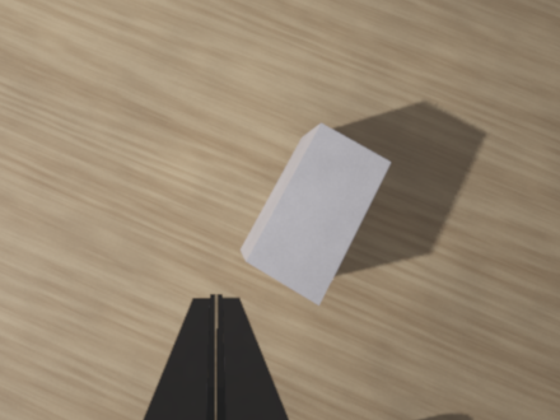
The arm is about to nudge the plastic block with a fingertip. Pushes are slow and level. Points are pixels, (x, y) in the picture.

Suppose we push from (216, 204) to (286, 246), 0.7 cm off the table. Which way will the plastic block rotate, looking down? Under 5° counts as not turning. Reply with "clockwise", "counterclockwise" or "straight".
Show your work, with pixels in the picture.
In the picture, it goes mostly right.
The center of mass is at (309, 209). Projected to the push's height, it's at (303, 209).
The push's line passes below the center of mass.
Pushing right, below the center of mass, turns it counterclockwise.
Answer: counterclockwise
